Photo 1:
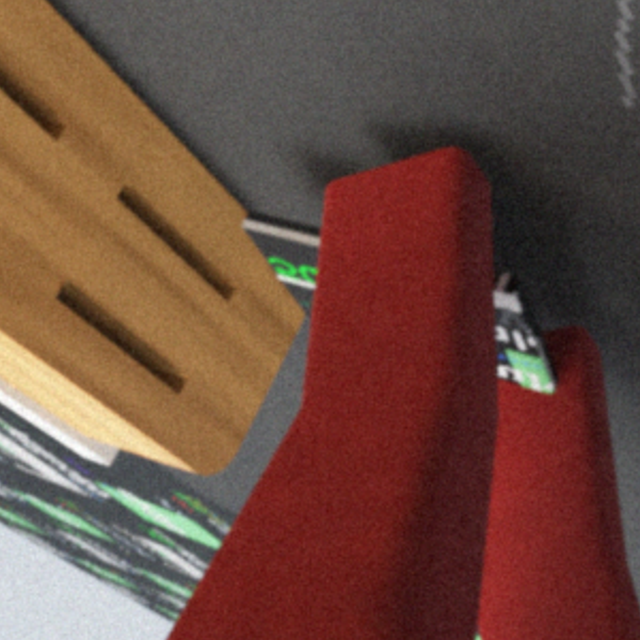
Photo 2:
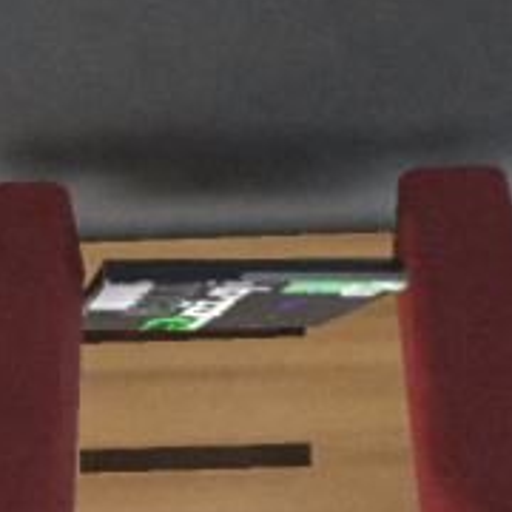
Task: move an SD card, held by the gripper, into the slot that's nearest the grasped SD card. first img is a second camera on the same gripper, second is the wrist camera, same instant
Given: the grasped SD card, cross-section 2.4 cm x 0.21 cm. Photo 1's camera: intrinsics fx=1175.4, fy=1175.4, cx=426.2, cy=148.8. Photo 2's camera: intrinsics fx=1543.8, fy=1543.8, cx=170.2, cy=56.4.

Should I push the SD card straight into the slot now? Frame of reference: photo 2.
Not yet. Swing the SD card's tail end 11.2° to the left, pivoting on its leading end. Move the SD card 1 mm to the left. Then slide it straight in.

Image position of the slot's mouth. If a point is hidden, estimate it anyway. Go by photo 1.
[180, 245]

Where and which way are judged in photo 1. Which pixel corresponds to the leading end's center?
[282, 271]

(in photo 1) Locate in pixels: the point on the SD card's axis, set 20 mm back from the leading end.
[436, 312]

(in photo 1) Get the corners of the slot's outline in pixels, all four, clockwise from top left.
[127, 180], [237, 286], [228, 302], [116, 198]

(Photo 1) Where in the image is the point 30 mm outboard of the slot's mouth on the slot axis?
[374, 280]

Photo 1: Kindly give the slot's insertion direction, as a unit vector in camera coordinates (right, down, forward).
[-0.82, -0.08, 0.56]

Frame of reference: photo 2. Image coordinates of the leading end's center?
[195, 318]

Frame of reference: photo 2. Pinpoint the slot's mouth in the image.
[191, 328]

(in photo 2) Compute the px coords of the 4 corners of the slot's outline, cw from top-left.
[77, 320], [304, 313], [305, 336], [78, 344]

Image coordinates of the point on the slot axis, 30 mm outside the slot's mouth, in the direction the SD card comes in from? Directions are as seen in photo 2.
[176, 298]

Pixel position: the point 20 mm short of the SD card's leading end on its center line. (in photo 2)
[232, 291]

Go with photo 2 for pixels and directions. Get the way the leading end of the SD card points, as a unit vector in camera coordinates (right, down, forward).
[-0.14, 0.27, 0.95]

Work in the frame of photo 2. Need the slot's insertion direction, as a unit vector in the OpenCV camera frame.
[0.06, 0.26, 0.96]

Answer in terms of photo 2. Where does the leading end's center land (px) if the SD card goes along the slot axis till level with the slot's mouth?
[202, 332]

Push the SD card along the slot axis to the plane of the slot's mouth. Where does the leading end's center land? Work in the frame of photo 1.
[183, 253]
